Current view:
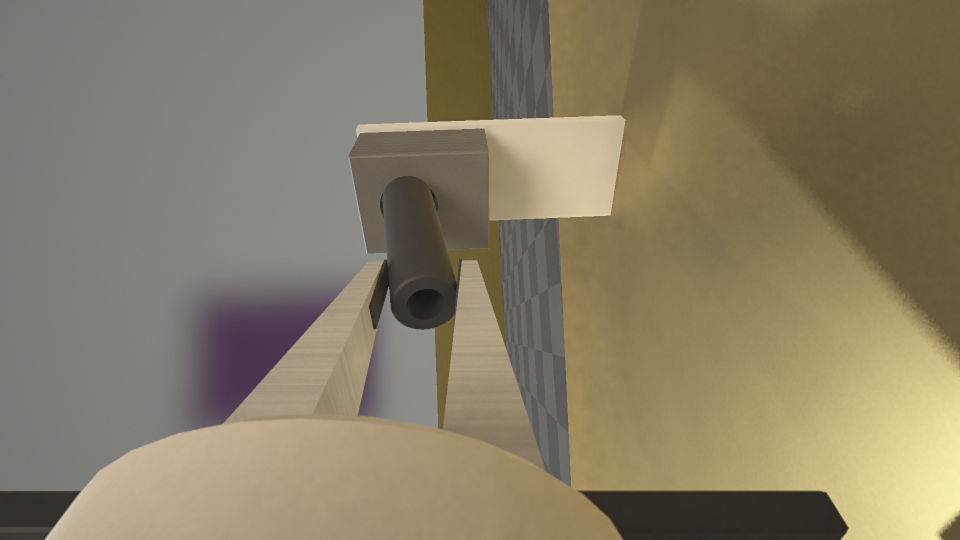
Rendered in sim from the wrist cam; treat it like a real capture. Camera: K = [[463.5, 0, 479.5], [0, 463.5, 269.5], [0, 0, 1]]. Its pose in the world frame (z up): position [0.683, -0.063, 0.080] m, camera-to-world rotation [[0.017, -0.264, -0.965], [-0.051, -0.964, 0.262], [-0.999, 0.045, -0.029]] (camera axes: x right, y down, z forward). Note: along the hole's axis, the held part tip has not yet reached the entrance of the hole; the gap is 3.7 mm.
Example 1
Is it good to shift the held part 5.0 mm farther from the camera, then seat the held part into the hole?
Not yet. Swing the held part's back end 8.5° left and 2.2° farther from the camera, pivoting on its tip. Then make that move, and guide it straight in.
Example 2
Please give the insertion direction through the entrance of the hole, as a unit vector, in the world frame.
[-0.64, 0.76, 0.00]
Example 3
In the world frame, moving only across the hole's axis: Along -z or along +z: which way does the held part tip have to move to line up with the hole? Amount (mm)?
+z, 0.2 mm
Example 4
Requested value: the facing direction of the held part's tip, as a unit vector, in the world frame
[-0.64, 0.76, 0.15]
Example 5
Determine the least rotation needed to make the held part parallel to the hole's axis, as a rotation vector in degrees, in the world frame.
[-7, -6, 0]
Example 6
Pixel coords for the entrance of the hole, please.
(409, 206)
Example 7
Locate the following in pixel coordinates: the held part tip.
(407, 198)
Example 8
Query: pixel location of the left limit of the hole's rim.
(380, 201)
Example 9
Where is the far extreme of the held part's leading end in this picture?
(404, 220)
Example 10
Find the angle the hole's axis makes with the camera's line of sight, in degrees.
27.3°
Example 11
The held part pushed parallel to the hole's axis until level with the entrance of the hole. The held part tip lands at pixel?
(408, 194)
